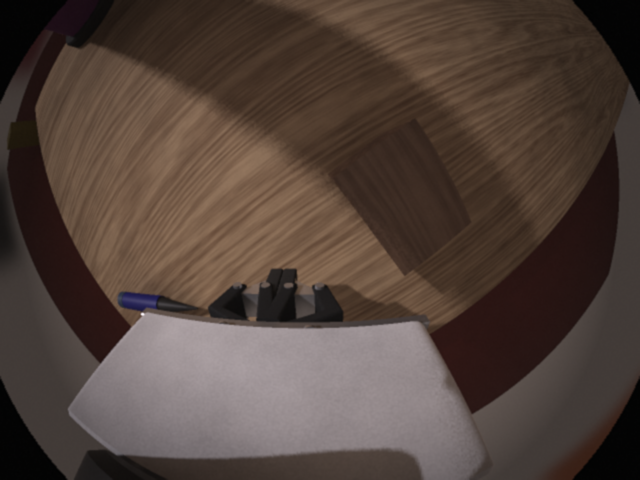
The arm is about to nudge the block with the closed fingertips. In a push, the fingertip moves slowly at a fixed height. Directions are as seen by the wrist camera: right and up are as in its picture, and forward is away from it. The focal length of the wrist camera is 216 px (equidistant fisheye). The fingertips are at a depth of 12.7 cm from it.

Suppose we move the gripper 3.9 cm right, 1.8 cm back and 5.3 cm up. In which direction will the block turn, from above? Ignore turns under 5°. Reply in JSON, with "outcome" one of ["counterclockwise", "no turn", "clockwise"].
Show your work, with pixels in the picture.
The push goes from (284, 281) to (354, 185).
In the picture, it goes mostly up.
The center of mass is at (395, 194).
The push's line passes left of the center of mass.
Pushing up, left of the center of mass, turns it clockwise.
Answer: {"outcome": "clockwise"}
